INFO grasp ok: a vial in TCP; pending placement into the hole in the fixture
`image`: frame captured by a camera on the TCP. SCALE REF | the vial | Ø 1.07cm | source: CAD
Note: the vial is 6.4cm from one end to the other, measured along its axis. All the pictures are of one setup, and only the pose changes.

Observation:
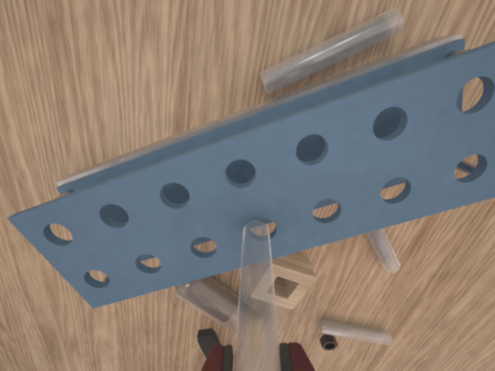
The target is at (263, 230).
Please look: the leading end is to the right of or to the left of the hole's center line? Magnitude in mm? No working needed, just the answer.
left, 2.9 mm
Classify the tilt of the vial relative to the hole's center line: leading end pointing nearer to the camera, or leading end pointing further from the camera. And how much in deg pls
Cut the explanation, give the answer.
nearer, 2°
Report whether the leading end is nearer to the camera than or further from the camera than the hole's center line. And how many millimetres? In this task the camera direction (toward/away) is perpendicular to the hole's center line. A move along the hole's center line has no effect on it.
nearer, 2.9 mm
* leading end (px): (256, 229)
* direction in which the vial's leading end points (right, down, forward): [0.03, -0.46, 0.89]

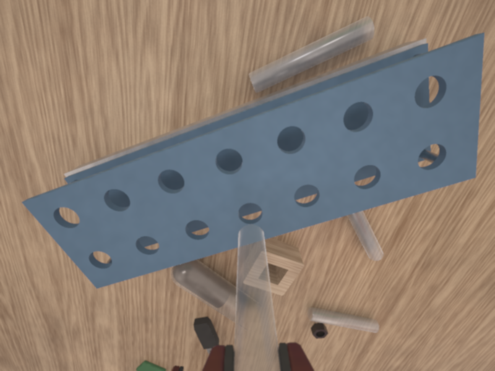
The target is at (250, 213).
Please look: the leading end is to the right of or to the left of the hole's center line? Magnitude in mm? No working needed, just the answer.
0.0 mm
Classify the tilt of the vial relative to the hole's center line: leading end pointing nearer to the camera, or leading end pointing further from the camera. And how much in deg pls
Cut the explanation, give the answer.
0°
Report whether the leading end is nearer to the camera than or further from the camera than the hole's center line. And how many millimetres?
0.0 mm
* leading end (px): (251, 234)
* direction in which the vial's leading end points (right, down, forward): [-0.01, -0.42, 0.91]

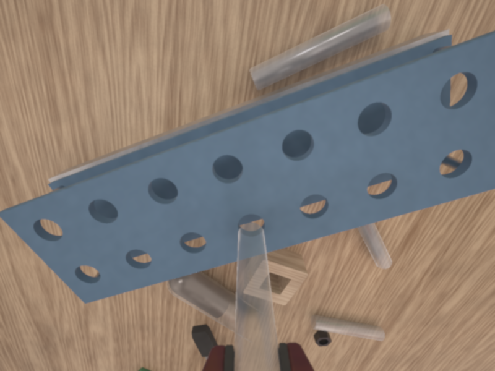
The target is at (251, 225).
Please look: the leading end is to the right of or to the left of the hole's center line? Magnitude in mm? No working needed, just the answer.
left, 0.2 mm
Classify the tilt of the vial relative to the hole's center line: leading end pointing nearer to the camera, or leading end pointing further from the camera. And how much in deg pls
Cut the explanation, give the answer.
0°
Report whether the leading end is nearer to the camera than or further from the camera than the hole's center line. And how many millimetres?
nearer, 0.1 mm
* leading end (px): (251, 232)
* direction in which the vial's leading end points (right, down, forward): [-0.01, -0.44, 0.90]

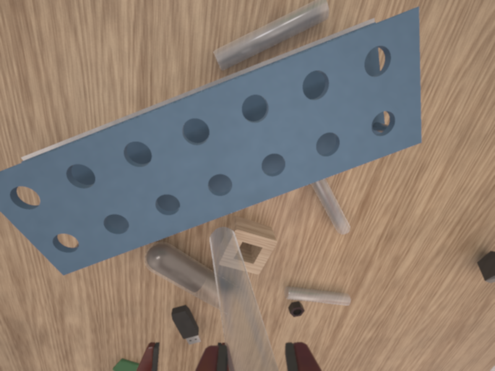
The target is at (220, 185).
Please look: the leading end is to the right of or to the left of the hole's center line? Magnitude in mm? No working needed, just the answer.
right, 0.2 mm
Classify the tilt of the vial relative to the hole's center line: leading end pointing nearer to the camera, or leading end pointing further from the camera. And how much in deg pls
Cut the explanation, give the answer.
0°
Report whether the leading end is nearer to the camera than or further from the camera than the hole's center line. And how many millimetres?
further, 12.2 mm
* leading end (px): (222, 237)
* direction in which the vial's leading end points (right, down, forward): [-0.23, -0.40, 0.89]
